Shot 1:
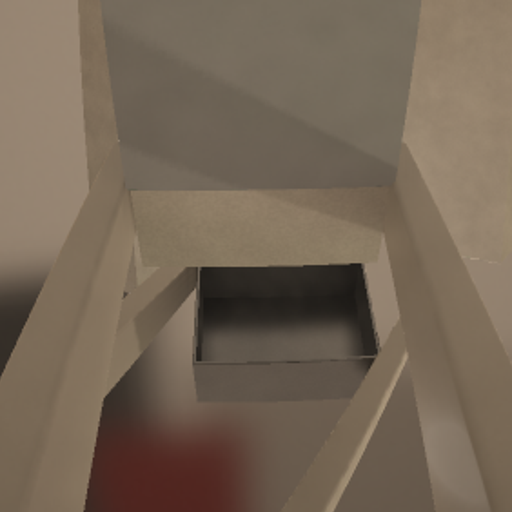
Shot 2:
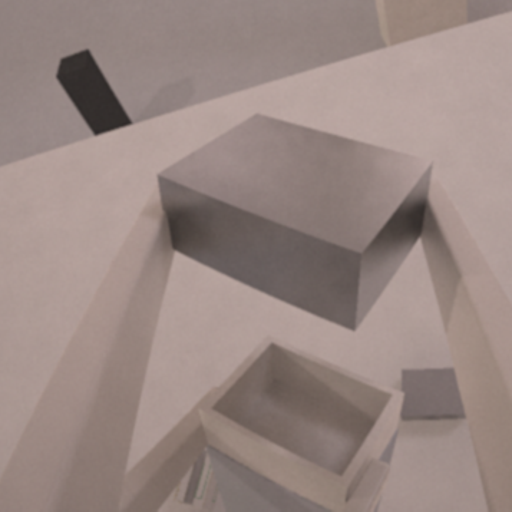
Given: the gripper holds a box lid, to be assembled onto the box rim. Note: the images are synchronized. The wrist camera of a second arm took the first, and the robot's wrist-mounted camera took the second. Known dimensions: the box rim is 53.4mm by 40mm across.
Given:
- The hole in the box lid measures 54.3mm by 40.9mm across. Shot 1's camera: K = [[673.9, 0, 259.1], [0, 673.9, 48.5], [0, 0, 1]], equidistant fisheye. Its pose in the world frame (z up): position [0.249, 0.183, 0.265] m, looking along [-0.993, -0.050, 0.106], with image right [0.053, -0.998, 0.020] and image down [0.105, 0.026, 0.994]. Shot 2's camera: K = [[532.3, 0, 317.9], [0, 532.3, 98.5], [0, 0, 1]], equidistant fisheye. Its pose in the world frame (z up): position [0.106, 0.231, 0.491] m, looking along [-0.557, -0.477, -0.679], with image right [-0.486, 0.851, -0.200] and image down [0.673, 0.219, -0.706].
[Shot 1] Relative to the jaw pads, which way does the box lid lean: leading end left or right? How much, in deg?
0 degrees
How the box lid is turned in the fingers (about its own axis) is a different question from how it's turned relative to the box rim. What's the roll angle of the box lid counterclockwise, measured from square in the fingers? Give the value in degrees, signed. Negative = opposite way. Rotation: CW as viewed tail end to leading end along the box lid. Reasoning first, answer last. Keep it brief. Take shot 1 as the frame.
Across its leading end, its midline runs from (195, 308) to (372, 303)
Square in the fingers, that would run from (209, 273) to (365, 341)
So it's rolled about 32° clockwise
Final answer: -32
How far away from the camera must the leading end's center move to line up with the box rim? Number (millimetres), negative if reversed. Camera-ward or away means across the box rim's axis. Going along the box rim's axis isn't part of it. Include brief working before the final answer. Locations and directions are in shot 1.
Shot 1: leading end at (284, 307), box rim at (258, 206)
Shot 2: leading end at (298, 243), box rim at (302, 404)
Let g be the gap along the axis, d the offset away from shot 1's camera, and s the offset to the right in shot 1
s ≈ 7.9 mm
In shot 1 it looks 32.5 mm out along the axis: 0.73 g - 0.69 d + 0.02 s = 32.5
In shot 2 it looks 43.7 mm out along the axis: 0.56 g + 0.73 d + 0.39 s = 43.7
Solving: g = 56.2 mm, d = 12.6 mm
Final answer: -12.6
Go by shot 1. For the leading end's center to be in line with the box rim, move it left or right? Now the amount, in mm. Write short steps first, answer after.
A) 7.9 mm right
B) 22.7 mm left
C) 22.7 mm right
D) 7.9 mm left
Leading end at (284, 307), box rim at (258, 206)
Gap along the axis ≈ 56.4 mm
Pushed straight on, it lands at (290, 174)
Its miss has a component of 30.9 px right
Scale that way ≈ 3.93 px/mm
Offset = 30.9 / 3.93 = 7.9 mm
Final answer: D
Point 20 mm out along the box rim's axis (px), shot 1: (258, 260)
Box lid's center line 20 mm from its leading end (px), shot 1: (282, 342)
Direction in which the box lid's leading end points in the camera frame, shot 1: [0.00, -0.87, -0.50]
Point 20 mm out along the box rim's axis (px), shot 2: (302, 367)
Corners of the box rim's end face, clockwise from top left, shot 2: (268, 334), (404, 392), (347, 487), (198, 408)
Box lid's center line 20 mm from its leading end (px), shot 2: (297, 181)
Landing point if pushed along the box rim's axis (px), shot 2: (299, 369)
